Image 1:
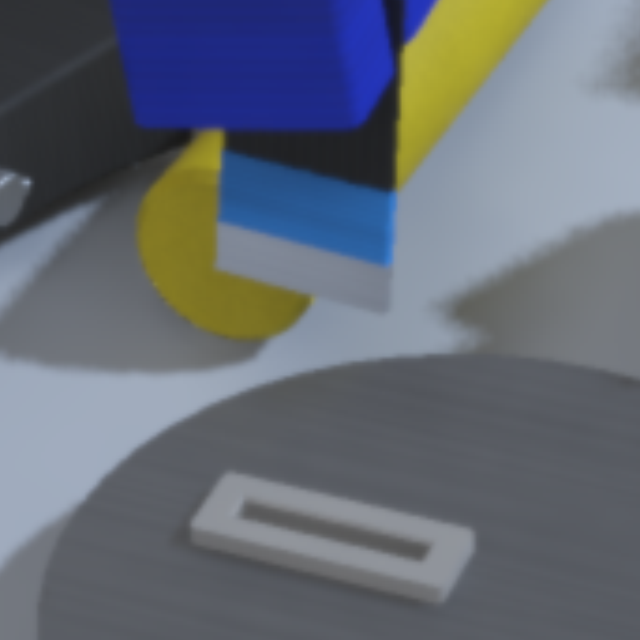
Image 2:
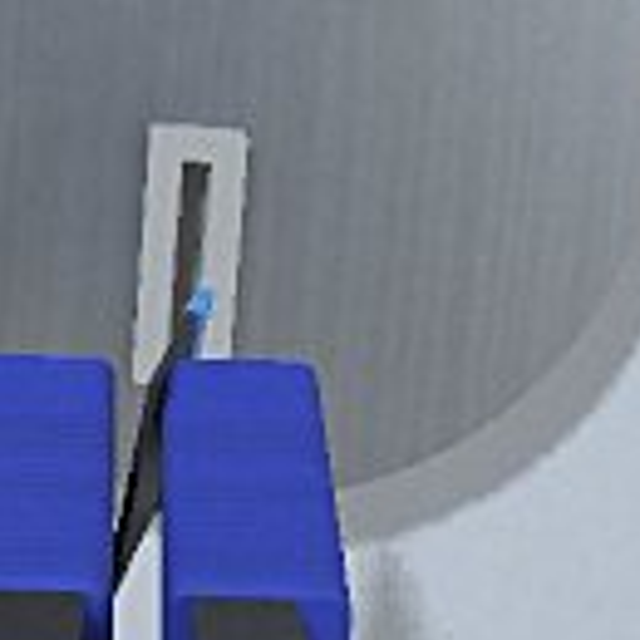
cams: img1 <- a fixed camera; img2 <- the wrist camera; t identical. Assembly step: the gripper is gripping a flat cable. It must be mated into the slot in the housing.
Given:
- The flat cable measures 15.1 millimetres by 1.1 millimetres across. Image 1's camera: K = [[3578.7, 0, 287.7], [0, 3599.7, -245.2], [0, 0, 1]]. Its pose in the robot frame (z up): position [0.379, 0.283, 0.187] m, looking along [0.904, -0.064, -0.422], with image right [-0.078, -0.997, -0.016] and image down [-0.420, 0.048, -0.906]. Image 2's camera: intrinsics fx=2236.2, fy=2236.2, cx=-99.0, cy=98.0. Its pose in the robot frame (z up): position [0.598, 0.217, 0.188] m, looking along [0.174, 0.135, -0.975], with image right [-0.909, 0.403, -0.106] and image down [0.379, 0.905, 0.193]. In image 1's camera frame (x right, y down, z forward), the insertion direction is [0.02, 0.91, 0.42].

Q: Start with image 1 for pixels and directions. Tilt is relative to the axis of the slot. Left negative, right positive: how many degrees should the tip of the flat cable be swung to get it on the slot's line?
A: 3°

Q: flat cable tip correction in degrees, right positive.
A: 3

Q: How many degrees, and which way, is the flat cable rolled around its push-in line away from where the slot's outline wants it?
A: 8° clockwise.

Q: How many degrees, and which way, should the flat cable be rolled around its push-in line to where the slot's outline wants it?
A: 8° counterclockwise.

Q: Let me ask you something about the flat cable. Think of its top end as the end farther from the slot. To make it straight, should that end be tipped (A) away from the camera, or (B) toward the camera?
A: B

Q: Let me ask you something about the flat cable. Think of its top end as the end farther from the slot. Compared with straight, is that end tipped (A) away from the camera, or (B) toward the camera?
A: A

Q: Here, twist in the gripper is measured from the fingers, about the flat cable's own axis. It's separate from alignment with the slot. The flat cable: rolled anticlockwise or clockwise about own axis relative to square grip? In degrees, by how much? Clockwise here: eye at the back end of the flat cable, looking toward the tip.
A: 11° clockwise

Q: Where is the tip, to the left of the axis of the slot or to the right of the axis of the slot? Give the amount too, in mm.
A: 2 mm left

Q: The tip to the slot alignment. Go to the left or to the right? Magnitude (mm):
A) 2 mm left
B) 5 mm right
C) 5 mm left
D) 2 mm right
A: D
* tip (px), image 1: (302, 289)
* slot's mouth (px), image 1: (331, 528)
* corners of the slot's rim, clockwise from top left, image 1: (244, 497), (430, 542), (420, 559), (233, 514)
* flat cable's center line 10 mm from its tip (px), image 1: (307, 169)
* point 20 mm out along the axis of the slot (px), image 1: (328, 318)
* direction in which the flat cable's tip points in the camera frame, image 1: [-0.04, 0.96, 0.27]
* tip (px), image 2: (193, 370)
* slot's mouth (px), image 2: (189, 260)
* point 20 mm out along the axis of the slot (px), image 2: (194, 332)
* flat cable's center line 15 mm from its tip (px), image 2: (159, 437)
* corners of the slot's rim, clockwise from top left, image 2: (182, 163), (211, 165), (195, 355), (168, 353)
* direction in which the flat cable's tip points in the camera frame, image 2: [0.28, -0.18, 0.94]
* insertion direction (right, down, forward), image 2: [0.11, -0.19, 0.98]
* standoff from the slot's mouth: 22 mm
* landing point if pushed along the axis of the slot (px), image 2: (187, 286)
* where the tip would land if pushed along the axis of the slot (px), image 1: (306, 522)
